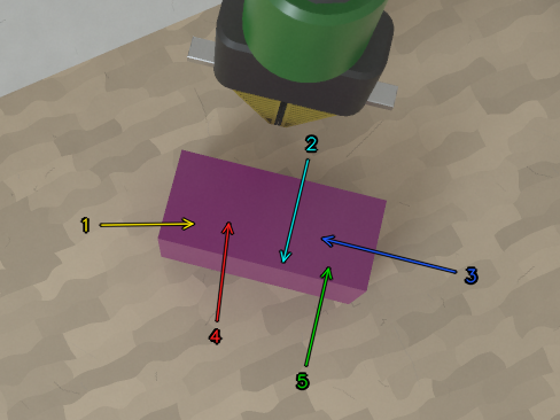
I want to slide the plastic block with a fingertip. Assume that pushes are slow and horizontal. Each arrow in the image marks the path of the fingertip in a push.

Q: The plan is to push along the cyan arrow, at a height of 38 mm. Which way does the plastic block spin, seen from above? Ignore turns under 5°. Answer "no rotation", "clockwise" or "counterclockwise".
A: clockwise
